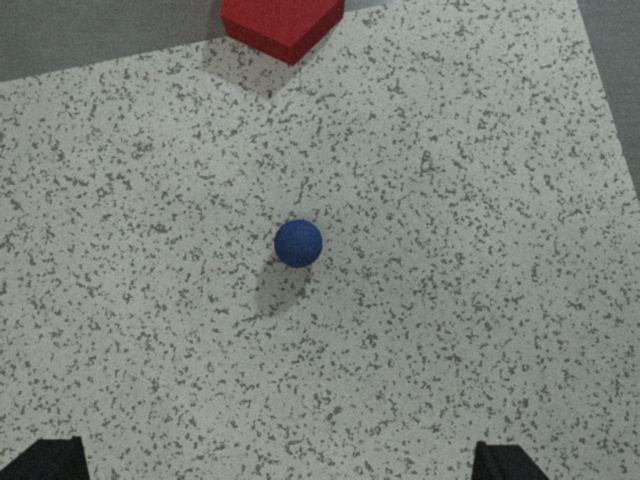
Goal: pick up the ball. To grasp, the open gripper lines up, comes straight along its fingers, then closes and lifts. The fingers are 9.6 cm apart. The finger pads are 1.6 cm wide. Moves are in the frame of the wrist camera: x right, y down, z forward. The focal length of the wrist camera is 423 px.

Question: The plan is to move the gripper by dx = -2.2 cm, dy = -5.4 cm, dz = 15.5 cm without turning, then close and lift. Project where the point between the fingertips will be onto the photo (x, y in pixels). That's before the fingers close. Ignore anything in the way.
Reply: (267, 243)

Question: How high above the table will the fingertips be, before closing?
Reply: 1.7 cm

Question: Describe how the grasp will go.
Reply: It's held firmly, and lifts cleanly.

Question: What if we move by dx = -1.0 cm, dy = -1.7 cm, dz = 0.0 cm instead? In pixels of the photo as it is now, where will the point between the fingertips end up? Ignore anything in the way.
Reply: (241, 395)

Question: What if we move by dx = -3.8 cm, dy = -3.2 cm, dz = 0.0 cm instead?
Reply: (129, 335)

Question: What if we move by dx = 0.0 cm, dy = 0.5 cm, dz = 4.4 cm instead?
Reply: (292, 411)

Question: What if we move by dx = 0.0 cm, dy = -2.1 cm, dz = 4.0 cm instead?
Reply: (290, 339)

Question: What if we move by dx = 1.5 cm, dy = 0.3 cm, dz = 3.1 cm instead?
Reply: (333, 421)

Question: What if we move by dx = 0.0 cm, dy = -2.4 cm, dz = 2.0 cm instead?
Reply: (285, 346)
